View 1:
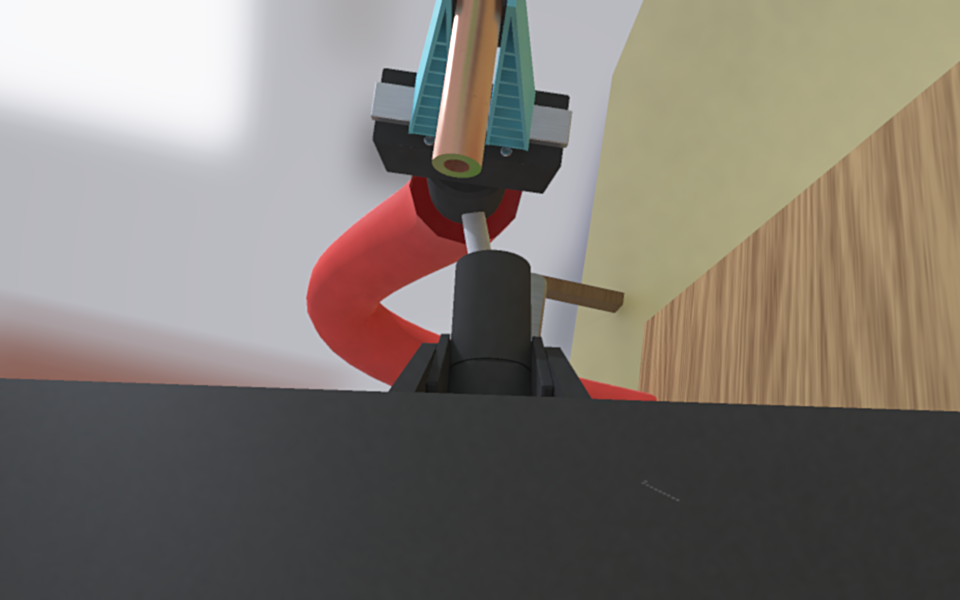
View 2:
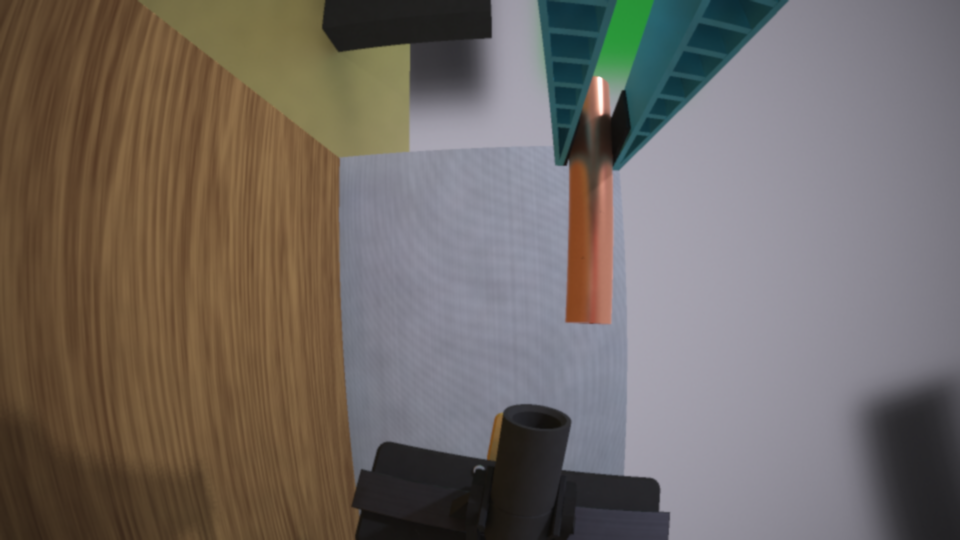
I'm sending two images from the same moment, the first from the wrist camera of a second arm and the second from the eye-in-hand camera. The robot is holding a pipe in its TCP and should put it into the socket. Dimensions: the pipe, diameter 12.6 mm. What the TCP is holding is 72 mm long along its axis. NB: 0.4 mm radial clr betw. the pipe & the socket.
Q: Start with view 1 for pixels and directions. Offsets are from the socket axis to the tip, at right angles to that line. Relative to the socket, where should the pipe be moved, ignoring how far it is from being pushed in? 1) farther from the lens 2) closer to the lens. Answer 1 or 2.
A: 1
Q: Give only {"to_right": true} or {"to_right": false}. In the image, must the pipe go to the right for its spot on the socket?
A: {"to_right": true}
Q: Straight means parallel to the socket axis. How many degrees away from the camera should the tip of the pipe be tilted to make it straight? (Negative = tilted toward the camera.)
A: -12°
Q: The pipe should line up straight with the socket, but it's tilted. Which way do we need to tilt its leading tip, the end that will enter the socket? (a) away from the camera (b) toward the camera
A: b
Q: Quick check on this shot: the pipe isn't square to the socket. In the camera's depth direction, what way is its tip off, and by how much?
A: Away from the camera, 12°
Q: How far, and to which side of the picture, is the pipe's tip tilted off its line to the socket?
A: 4° to the left
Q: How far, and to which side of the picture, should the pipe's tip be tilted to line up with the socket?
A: 4° to the right
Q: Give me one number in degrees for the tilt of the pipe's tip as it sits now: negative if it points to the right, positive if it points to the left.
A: +4°
